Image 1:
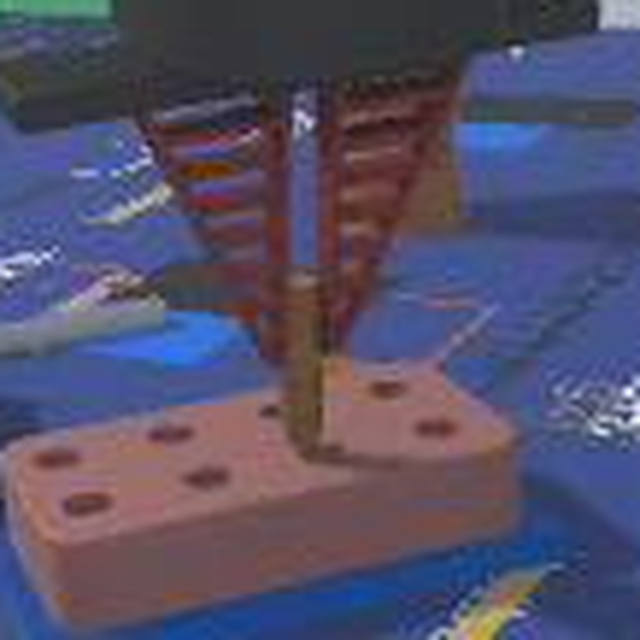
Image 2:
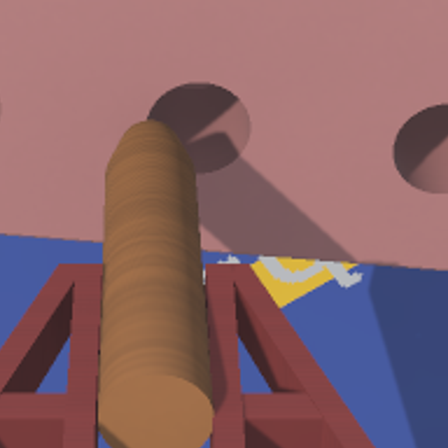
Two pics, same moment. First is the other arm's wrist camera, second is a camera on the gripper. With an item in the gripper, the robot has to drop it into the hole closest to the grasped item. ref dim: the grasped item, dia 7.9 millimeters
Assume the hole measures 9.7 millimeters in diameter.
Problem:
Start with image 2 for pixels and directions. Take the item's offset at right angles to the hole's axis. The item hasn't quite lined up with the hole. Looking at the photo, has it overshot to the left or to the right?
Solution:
It has overshot to the left.
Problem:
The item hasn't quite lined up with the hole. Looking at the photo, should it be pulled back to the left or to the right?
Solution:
It should be pulled back to the right.
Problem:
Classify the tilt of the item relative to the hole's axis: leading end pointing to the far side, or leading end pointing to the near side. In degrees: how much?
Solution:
Near side, 2.1 degrees
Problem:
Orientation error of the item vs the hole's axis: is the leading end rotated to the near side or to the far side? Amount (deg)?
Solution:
Near side, 2.1 degrees
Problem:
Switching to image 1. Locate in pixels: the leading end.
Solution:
[303, 444]
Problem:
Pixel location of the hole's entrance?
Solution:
[325, 452]
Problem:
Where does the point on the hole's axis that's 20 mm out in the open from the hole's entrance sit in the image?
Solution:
[318, 353]
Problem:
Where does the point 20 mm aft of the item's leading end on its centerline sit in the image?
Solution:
[299, 344]
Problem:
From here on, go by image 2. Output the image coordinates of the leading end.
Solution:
[149, 145]
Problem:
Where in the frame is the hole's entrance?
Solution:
[198, 128]
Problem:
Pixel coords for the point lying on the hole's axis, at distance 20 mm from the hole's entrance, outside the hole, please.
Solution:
[206, 264]
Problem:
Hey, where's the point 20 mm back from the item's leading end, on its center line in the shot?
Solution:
[153, 294]
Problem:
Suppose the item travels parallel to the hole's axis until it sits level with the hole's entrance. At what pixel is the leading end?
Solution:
[149, 128]
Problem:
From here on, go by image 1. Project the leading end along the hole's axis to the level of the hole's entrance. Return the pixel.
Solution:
[304, 458]
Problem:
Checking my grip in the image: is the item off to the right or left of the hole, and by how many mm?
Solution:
Left, 4 mm
